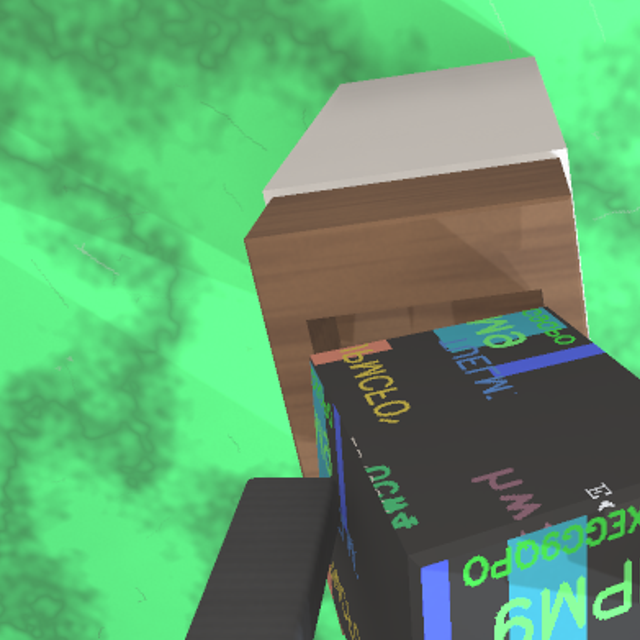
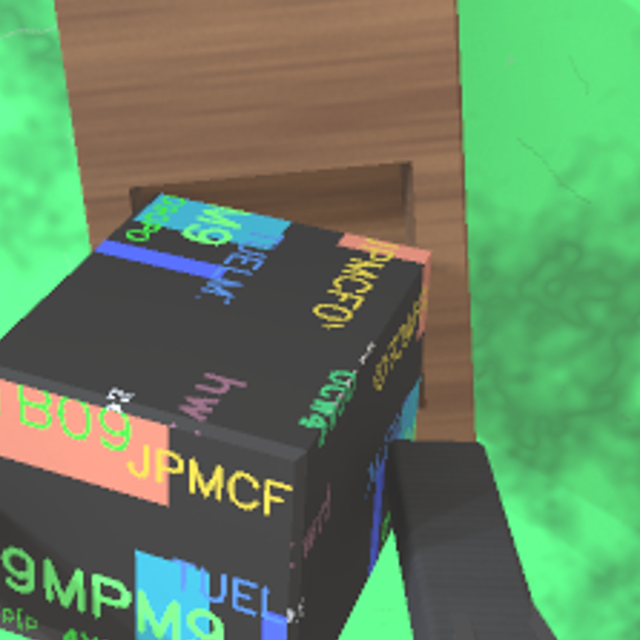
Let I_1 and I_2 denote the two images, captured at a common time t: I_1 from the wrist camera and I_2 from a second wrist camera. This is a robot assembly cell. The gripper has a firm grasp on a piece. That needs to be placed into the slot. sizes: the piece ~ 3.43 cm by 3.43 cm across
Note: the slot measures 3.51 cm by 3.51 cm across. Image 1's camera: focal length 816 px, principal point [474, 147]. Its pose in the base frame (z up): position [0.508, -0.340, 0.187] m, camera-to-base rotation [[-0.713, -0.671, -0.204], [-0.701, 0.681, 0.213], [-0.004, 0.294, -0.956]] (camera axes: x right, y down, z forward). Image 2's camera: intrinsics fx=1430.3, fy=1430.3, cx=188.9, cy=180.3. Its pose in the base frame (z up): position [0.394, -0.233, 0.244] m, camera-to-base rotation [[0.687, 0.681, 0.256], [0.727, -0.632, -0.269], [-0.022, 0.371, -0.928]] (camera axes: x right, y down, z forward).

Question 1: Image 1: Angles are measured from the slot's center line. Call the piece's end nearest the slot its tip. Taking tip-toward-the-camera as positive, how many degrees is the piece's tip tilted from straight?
-7 degrees
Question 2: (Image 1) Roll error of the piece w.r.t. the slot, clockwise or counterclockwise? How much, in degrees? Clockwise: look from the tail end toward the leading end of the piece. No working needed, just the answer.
clockwise, 8°
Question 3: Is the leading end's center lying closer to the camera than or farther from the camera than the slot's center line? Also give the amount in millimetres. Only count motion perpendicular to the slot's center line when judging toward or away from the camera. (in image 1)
closer, 1.0 mm
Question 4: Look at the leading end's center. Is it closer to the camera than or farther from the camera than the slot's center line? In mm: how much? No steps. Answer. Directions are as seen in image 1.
closer, 1.0 mm
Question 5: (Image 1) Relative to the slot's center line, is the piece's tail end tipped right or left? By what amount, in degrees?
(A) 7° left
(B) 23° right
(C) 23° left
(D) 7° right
B
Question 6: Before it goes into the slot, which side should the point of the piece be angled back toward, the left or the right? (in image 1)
It should be angled back toward the right.
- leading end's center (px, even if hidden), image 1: [437, 439]
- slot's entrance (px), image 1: [442, 406]
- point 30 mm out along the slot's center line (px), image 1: [431, 559]
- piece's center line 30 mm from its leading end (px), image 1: [533, 580]
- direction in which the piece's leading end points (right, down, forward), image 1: [-0.39, -0.19, 0.90]
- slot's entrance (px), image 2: [281, 301]
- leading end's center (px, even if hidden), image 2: [285, 342]
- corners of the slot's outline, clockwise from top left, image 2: [128, 187], [412, 161], [426, 408], [161, 430]
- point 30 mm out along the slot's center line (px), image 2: [292, 425]
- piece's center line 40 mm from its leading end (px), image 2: [141, 540]
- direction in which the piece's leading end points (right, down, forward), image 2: [0.41, -0.40, 0.82]
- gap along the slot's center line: 9.1 mm
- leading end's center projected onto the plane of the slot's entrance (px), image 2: [282, 308]
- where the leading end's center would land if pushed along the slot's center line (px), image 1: [440, 401]
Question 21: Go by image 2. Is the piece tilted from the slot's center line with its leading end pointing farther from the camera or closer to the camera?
closer
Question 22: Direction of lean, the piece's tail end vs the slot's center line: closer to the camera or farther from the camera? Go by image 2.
farther
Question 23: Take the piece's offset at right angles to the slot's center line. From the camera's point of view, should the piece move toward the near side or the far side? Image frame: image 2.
Toward the near side.
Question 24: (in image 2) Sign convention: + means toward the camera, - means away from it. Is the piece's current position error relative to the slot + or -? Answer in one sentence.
The error is -.
